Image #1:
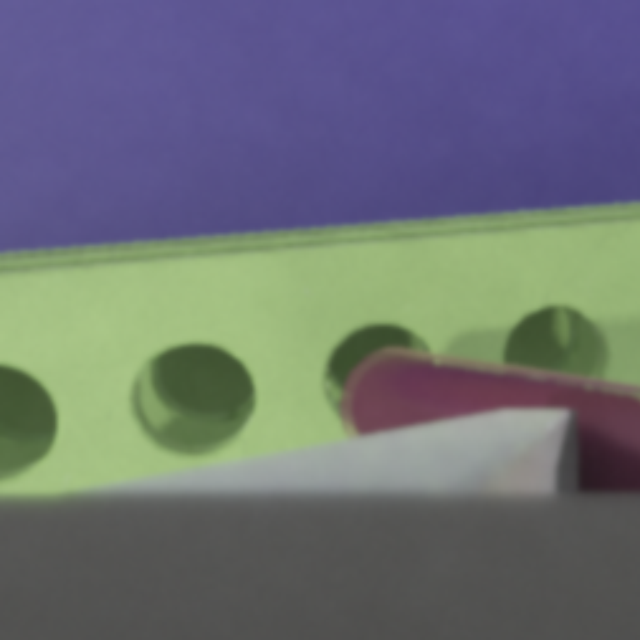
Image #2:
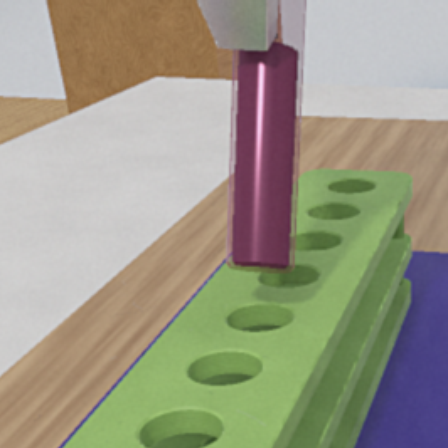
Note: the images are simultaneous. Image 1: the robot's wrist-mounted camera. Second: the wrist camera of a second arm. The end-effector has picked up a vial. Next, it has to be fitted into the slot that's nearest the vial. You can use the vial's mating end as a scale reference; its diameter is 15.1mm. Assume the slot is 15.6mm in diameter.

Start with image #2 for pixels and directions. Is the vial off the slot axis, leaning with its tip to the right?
no
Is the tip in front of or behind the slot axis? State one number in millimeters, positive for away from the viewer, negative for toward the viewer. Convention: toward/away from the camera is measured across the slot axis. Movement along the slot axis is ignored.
-1
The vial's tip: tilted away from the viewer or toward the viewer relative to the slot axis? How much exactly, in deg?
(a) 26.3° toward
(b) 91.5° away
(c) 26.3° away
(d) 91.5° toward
a
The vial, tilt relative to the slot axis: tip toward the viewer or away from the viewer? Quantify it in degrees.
toward, 26.3°
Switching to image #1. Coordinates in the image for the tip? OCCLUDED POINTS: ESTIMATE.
(388, 403)
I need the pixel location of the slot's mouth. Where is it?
(383, 378)
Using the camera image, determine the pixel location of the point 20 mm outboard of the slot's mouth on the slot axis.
(393, 409)
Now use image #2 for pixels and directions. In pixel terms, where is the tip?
(260, 270)
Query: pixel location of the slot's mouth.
(260, 316)
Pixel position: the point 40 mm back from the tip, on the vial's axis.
(267, 78)
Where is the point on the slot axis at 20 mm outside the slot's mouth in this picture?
(251, 230)
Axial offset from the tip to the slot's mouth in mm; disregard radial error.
11 mm
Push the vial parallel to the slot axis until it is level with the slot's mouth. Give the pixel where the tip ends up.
(264, 316)
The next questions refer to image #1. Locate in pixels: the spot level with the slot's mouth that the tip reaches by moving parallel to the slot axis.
(383, 386)
